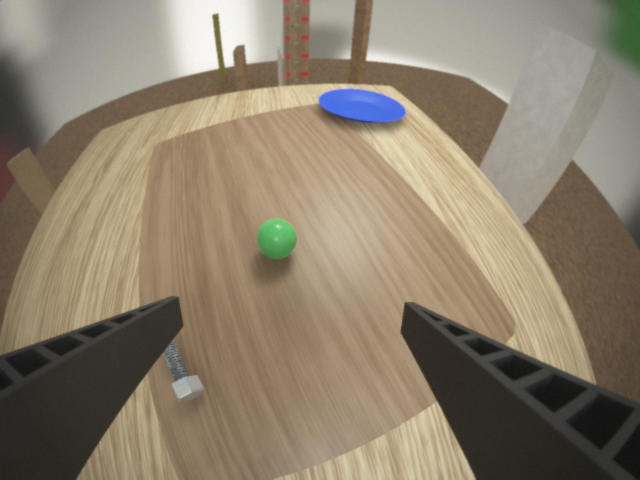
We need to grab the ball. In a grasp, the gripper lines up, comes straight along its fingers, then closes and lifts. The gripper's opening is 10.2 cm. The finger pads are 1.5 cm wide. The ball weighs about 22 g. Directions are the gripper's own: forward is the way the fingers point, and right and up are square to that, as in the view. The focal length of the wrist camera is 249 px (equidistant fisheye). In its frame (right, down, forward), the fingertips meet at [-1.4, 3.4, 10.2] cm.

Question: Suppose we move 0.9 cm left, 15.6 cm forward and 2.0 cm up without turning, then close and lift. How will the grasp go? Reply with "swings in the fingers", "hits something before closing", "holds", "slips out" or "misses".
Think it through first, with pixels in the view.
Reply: Open fingertips: [245, 231] and [343, 232]
Their height above the table: 2.4 cm
Way in: clear.
The fingers overlap it by 2.2 cm from their tips.
Width at the pads: 4.1 cm
Once gripped, the pads press on it head-on.
Weight: about 22 g
Center of mass: [276, 238]
The pads can hold that.
Answer: holds
